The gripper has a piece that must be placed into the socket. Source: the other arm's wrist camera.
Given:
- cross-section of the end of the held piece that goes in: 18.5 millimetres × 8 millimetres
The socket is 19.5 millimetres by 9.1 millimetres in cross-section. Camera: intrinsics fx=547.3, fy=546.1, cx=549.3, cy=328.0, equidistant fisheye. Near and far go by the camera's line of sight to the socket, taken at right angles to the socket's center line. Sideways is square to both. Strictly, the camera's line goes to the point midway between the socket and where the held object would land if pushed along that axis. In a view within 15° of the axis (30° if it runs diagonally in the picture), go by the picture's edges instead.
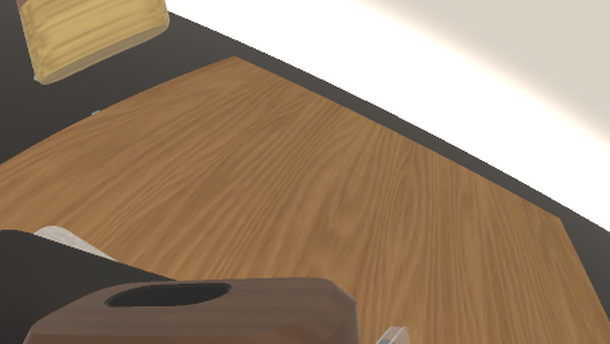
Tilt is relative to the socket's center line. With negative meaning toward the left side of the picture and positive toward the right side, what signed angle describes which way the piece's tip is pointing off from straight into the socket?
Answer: +17°

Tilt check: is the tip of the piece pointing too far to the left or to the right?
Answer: right

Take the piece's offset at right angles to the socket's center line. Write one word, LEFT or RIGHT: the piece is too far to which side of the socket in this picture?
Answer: LEFT

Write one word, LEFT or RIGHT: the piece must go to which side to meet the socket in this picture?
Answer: RIGHT
